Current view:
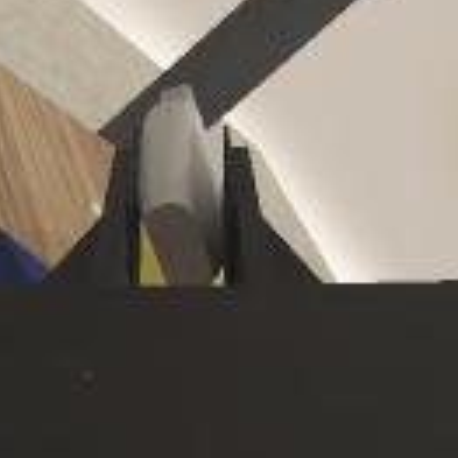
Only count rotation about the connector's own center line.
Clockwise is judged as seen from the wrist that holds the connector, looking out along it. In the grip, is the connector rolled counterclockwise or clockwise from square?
Counterclockwise
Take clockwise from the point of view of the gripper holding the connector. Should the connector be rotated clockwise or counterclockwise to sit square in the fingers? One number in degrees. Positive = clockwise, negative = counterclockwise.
+18.2
